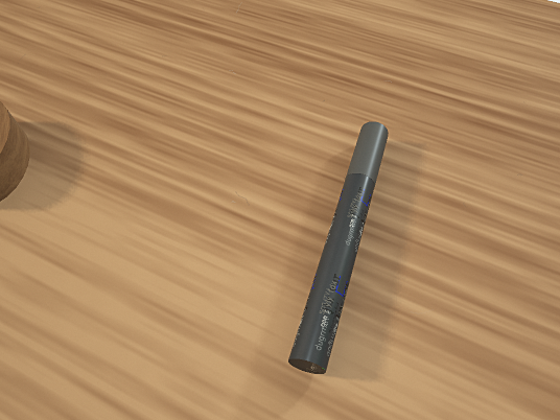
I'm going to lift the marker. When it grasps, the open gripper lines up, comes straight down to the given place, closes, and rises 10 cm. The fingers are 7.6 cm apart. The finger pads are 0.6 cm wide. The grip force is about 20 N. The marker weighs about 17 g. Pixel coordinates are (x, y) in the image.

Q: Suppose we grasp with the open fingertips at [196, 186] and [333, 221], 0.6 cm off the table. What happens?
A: A finger hits the marker on the way in.
